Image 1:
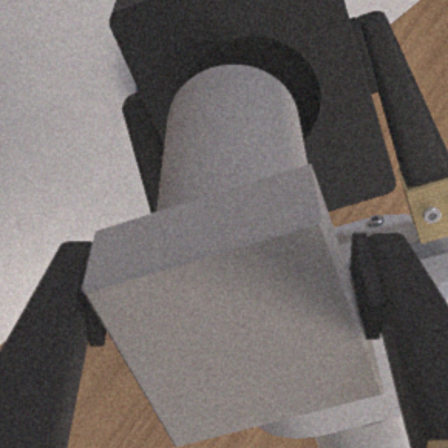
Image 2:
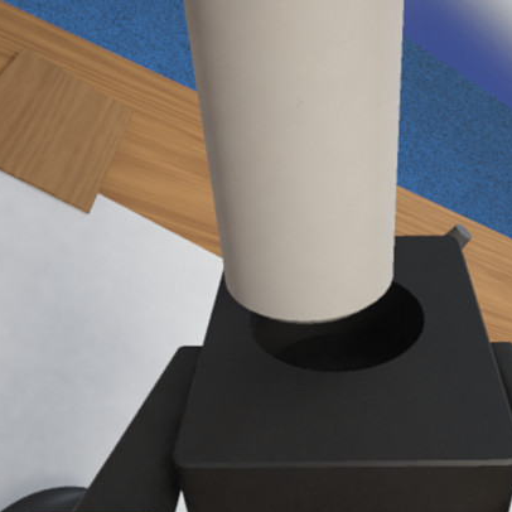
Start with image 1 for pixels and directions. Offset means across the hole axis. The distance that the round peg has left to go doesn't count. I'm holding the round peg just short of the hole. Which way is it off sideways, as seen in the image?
Left.
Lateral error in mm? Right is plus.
-4 mm
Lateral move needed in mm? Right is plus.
4 mm
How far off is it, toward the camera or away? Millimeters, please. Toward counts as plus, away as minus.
-1 mm
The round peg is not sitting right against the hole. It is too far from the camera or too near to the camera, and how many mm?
Too far from the camera, by 1 mm.
